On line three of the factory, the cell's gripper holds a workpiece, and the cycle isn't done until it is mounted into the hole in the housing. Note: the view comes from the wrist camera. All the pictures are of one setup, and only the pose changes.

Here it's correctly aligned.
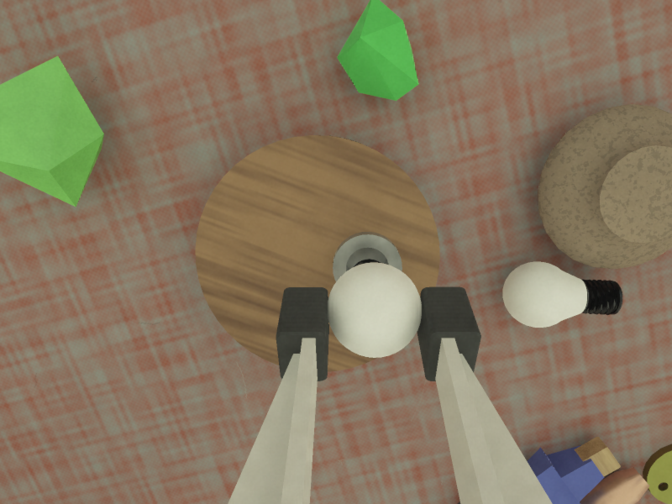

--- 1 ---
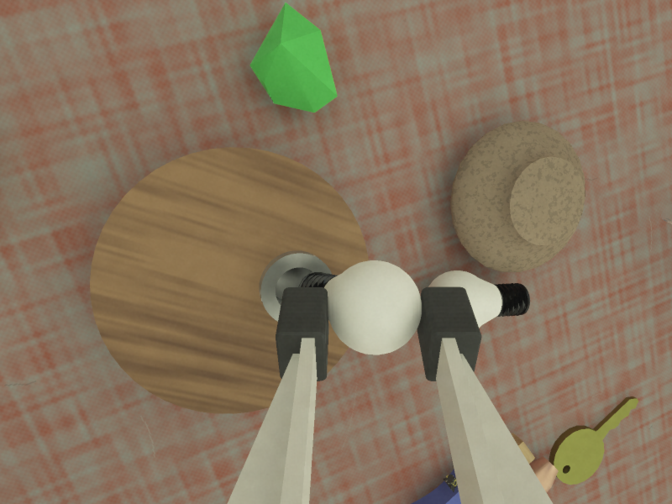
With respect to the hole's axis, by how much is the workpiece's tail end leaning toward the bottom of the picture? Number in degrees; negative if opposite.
-4

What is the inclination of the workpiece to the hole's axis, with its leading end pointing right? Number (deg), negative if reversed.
-21

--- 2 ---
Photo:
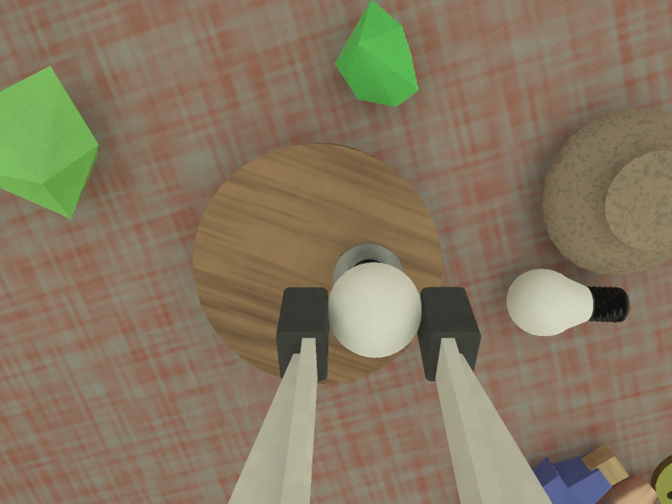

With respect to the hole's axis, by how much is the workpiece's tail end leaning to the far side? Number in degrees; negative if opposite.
0

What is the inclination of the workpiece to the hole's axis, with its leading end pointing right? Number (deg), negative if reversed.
0

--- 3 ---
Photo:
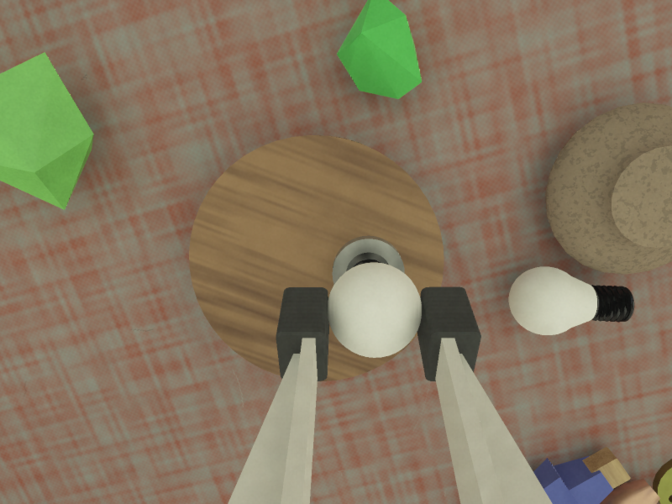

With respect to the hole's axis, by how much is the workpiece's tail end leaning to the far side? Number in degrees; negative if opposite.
0

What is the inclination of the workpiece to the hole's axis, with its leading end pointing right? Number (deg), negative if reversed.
0

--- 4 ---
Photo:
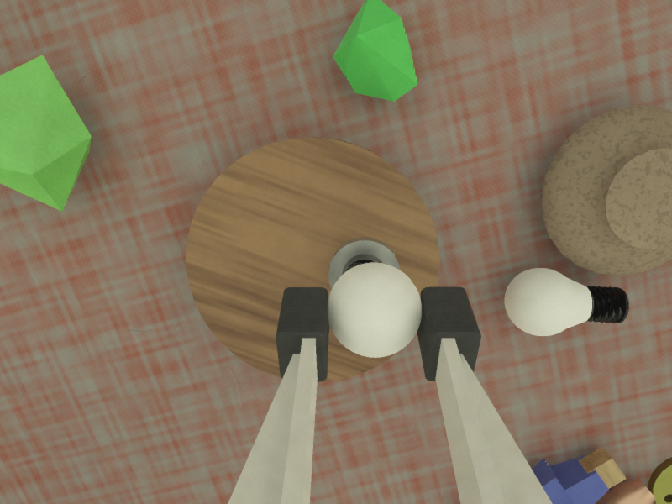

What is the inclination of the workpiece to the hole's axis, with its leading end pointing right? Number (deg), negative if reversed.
-3
